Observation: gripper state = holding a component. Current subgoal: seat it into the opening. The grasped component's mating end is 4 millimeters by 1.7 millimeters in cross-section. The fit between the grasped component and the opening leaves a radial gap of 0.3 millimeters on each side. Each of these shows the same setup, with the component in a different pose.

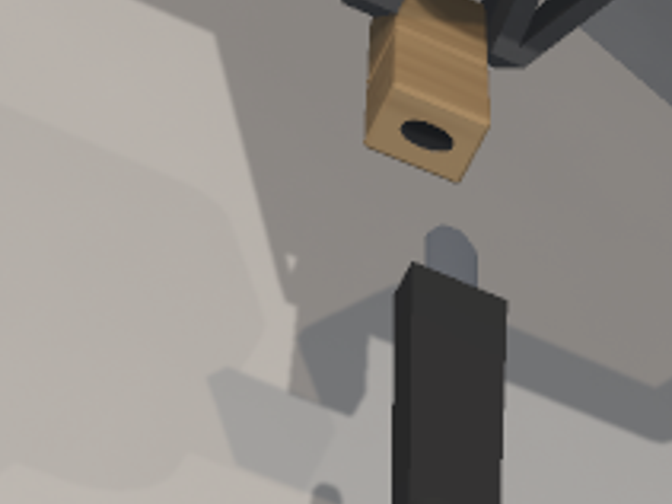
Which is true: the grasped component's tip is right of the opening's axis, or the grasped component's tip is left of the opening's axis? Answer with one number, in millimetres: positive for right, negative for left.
2
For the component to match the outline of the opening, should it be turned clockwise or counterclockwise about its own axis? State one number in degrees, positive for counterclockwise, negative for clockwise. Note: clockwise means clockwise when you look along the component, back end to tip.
0
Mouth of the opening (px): x=427, y=136

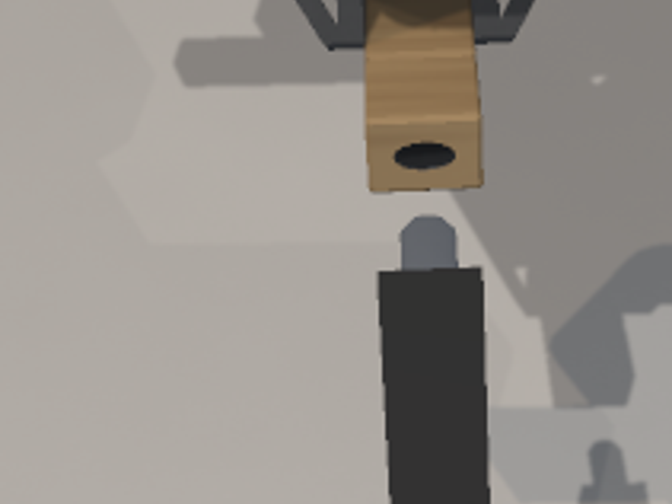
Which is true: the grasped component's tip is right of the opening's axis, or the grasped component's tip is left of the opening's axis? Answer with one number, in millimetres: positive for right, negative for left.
0
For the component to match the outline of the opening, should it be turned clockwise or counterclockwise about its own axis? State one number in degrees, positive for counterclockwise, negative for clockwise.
0
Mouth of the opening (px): x=424, y=156

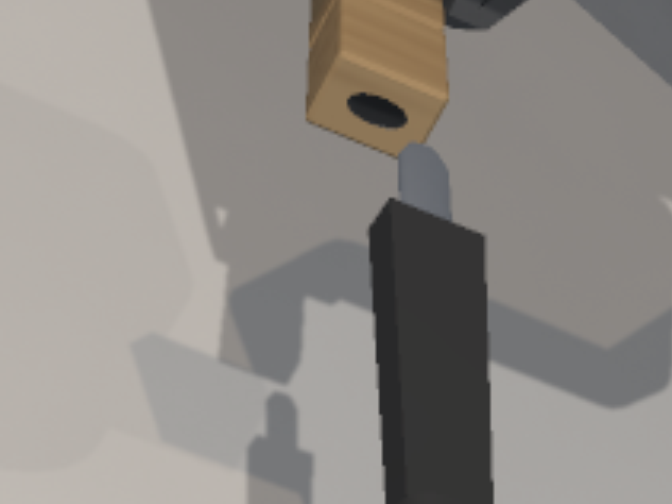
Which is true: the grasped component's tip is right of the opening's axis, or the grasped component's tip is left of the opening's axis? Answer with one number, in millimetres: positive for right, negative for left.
3
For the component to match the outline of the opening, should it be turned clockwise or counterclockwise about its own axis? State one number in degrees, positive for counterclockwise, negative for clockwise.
2
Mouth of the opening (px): x=377, y=111

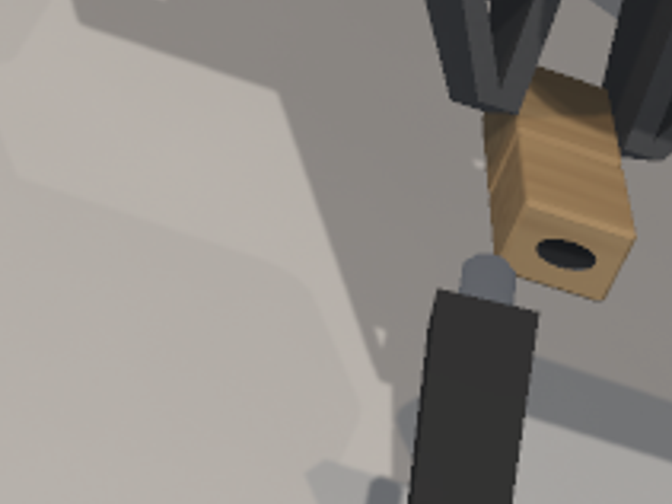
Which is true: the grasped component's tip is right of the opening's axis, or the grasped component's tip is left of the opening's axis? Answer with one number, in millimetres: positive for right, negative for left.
-6
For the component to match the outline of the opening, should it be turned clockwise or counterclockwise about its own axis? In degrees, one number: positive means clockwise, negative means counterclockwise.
9
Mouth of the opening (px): x=566, y=254

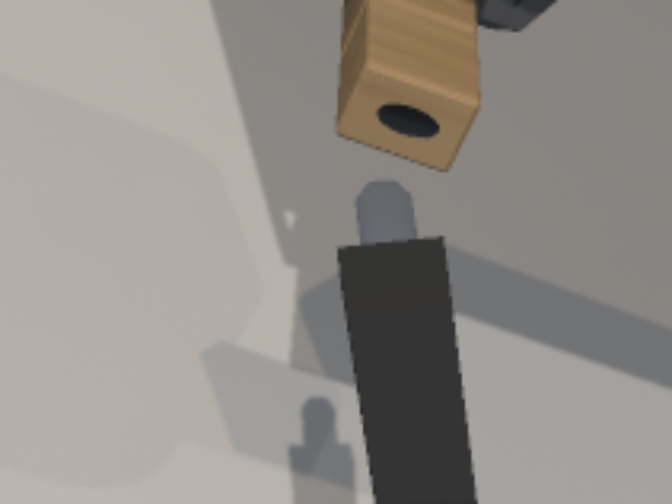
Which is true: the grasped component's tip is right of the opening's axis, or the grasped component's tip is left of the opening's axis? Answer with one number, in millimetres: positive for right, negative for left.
-2
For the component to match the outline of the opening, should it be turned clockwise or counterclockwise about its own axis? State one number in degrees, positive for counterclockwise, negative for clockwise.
-26
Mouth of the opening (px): x=408, y=121

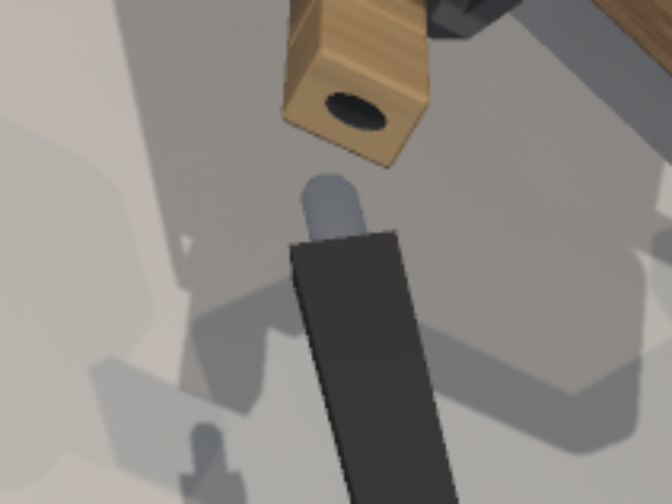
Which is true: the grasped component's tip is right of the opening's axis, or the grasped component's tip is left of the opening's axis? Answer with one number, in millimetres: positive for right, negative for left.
-2
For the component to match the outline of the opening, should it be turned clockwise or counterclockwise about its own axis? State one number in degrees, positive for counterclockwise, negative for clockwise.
-31
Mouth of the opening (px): x=356, y=112

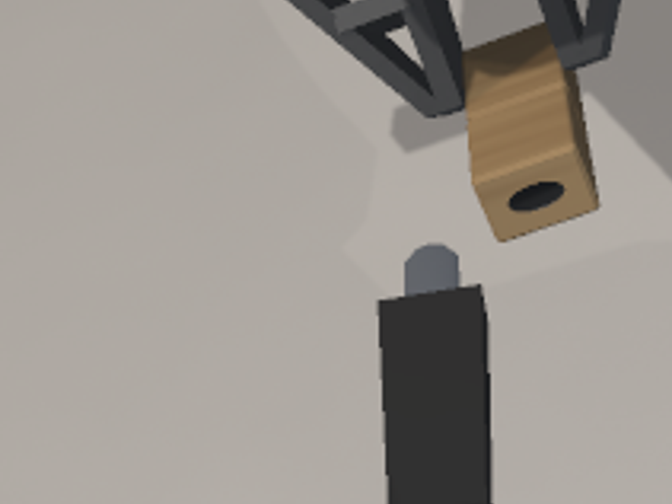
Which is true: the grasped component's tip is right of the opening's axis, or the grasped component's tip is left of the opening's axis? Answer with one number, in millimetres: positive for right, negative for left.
-8
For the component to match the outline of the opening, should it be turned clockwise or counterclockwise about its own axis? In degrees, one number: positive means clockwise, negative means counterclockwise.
-12
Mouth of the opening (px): x=536, y=196

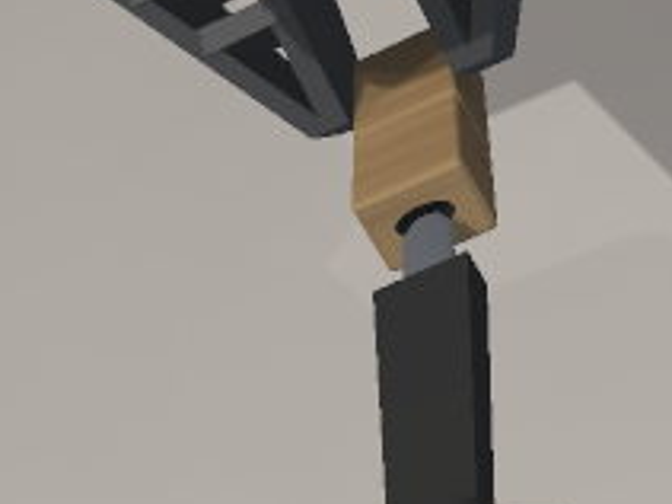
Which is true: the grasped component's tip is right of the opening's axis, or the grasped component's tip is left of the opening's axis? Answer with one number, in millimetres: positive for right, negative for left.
0
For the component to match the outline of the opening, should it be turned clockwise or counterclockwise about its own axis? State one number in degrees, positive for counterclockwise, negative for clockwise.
0
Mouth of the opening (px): x=425, y=219
